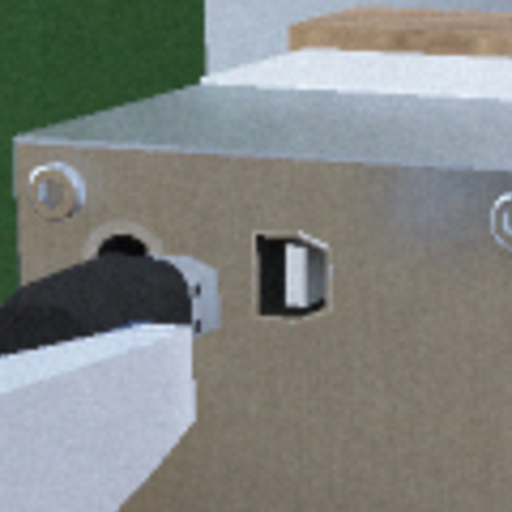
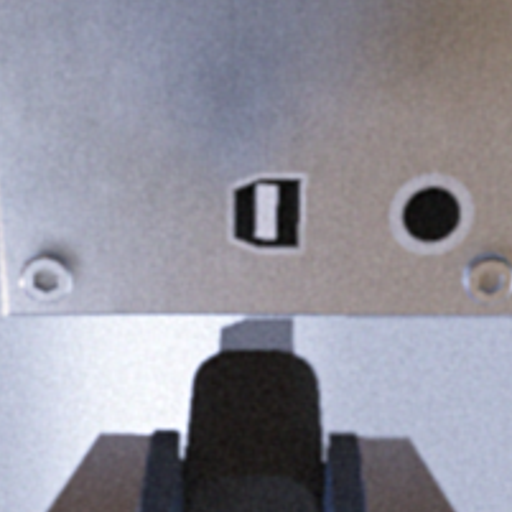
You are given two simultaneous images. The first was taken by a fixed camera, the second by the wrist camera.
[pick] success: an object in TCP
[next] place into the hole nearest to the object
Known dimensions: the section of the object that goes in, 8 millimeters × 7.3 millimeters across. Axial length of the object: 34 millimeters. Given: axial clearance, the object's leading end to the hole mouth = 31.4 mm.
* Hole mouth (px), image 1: (292, 277)
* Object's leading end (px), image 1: (184, 296)
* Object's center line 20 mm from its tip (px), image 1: (101, 333)
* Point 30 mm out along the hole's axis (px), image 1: (171, 327)
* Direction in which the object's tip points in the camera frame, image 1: [0.25, -0.24, 0.94]
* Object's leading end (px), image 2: (255, 352)
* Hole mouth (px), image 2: (266, 213)
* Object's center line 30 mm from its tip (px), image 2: (253, 505)
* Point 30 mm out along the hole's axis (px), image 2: (277, 314)
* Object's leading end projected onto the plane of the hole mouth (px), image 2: (248, 242)
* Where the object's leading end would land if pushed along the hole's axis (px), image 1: (309, 245)
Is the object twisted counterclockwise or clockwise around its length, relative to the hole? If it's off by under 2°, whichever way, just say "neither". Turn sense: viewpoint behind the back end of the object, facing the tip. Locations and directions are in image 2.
neither
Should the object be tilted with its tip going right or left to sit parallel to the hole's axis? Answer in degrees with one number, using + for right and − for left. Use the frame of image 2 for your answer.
-2
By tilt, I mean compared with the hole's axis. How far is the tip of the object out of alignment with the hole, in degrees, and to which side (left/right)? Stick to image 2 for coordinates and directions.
2 degrees, right
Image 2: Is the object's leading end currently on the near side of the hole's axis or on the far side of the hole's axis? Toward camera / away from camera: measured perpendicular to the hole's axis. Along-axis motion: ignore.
Far side
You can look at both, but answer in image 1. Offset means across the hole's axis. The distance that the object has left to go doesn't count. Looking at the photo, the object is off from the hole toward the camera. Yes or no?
Yes
